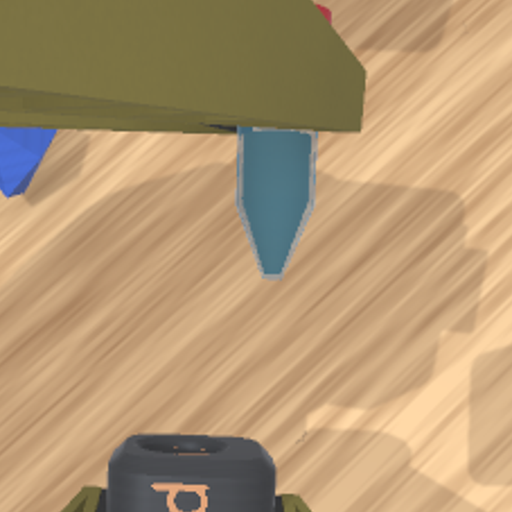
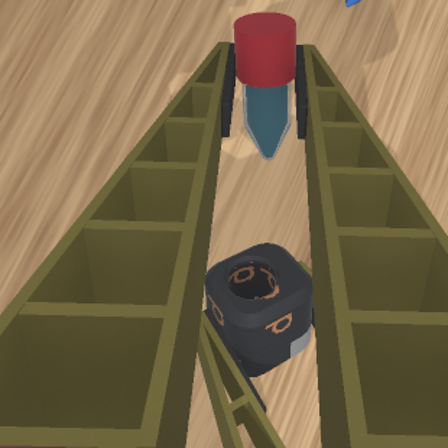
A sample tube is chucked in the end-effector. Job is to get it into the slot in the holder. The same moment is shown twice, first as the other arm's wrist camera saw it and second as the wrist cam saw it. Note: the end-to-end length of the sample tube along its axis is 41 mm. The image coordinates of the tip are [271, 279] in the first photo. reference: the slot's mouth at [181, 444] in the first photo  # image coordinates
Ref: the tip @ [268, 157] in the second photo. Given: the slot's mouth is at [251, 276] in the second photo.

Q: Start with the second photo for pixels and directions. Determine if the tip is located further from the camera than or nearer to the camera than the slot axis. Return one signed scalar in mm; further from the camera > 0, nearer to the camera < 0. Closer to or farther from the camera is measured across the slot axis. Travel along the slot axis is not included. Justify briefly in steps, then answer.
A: The second photo: tip at [268, 157], slot at [251, 276]
The first photo: tip at [271, 279], slot at [181, 444]
Let g be the gap along the axis, d the offset away from the second photo's camera, and s the offset to the right in the second photo
s ≈ 4.7 mm
In the second photo it looks 32.2 mm out along the axis: 0.68 g + 0.74 d - 0.01 s = 32.2
In the first photo it looks 28.8 mm out along the axis: 0.98 g + 0.16 d - 0.1 s = 28.8
Solving: g = 26.8 mm, d = 19.0 mm
Answer: +19.0
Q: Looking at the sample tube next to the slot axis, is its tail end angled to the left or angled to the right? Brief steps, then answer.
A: Tip at [268, 157]
30 mm back along its center line: [265, 63]
If it were straight, that would be at [269, 64]
The difference has a component of 3.6 px to the left
At about 3.81 px/mm, that's 3.6 / 3.81 = 0.9 mm
Its tail end leans asin(0.9 / 30) = 2° that way, so its tip points to the right
Answer: left
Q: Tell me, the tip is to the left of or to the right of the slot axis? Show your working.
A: Tip at [268, 157], slot at [251, 276]
Gap along the axis ≈ 26.8 mm
Pushed straight in, it lands at [267, 227]
Its miss has a component of 15.9 px to the right
Scale that way ≈ 3.41 px/mm
Offset = 15.9 / 3.41 = 4.7 mm
Answer: right
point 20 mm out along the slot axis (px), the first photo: [186, 320]
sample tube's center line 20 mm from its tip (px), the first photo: [276, 155]
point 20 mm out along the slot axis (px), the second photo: [251, 222]
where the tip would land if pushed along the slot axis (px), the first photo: [263, 433]
